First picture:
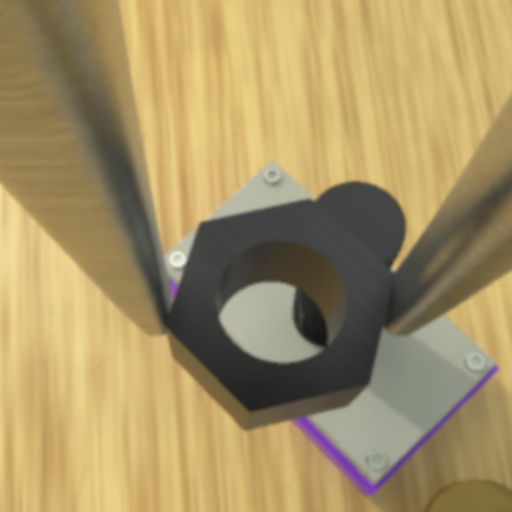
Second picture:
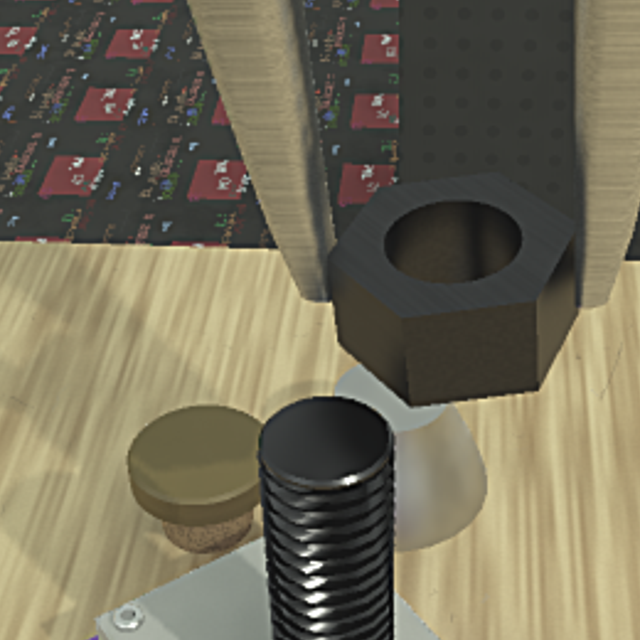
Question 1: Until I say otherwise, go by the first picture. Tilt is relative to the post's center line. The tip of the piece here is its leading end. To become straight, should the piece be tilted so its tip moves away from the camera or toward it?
It should be tilted so its tip moves away from the camera.

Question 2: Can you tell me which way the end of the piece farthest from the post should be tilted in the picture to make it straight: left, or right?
Left

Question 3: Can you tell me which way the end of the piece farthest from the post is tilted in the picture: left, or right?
Right

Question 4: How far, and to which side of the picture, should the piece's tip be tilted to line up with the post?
3° to the right

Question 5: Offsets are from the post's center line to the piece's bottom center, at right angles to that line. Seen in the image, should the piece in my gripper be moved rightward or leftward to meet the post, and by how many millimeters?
Rightward, 12.9 mm

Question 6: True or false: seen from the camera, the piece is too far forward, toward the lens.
True

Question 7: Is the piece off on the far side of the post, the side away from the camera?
No

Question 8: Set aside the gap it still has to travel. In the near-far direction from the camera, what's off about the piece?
It's too near the camera.
